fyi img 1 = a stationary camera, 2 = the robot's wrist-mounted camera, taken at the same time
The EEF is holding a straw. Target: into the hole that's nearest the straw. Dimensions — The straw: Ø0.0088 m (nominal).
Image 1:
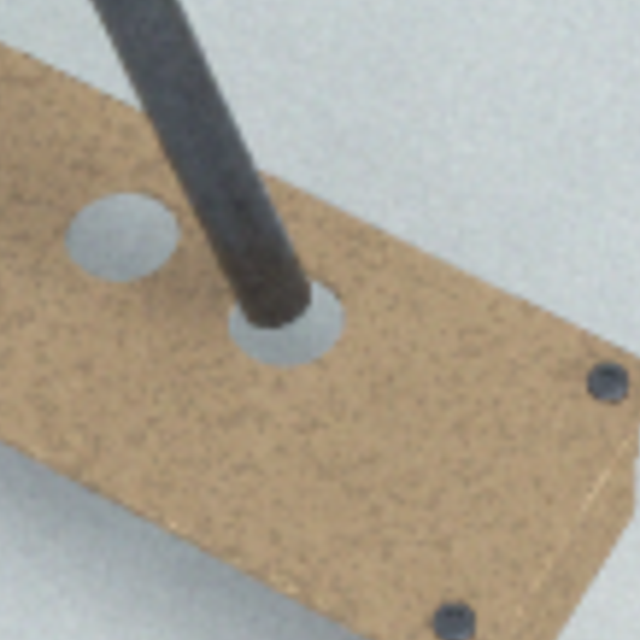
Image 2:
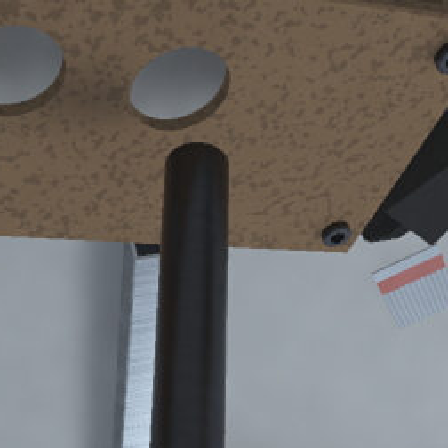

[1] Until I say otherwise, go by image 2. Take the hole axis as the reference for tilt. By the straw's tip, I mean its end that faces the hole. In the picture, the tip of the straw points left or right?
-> right
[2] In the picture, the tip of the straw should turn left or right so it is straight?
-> left
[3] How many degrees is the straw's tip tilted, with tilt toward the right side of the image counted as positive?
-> 14°
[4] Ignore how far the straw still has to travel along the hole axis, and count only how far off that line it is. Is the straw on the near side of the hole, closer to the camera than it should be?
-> No
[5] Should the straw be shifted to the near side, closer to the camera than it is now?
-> Yes
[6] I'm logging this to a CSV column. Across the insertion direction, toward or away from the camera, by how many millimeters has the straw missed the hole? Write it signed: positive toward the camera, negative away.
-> -4
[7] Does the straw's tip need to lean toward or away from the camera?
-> It needs to lean toward the camera.
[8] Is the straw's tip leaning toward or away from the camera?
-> It's leaning away from the camera.
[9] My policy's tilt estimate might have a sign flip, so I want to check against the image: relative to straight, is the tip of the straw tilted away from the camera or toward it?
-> The tip is tilted away from the camera.
